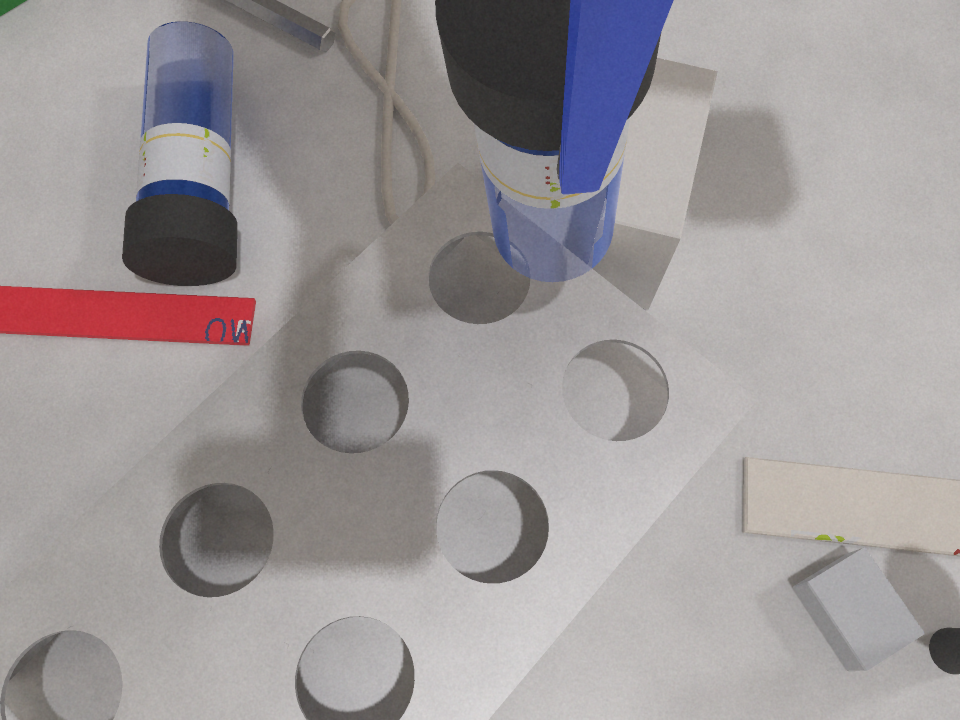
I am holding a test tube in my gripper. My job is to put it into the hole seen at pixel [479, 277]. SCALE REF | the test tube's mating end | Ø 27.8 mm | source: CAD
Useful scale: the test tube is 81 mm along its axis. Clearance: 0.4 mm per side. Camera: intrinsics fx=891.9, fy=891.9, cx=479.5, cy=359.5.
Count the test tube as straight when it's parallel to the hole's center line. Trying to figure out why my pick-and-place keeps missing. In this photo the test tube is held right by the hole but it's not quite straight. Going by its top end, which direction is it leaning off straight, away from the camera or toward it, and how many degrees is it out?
Toward the camera, 5°

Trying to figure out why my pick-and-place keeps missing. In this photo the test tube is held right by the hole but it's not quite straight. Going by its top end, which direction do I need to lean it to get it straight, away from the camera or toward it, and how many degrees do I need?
Away from the camera, 5°

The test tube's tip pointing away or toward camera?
away

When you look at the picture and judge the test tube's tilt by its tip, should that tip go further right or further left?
The tip should go further left.

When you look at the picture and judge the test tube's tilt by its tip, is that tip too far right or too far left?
The tip is too far right.

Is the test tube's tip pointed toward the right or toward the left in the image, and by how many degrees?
Toward the right, 5°

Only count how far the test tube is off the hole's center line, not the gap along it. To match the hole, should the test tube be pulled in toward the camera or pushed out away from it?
Pushed out

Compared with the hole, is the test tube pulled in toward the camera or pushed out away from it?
Pulled in

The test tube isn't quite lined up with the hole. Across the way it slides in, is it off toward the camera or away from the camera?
toward

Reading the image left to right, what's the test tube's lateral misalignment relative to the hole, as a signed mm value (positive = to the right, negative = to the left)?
+17.5 mm
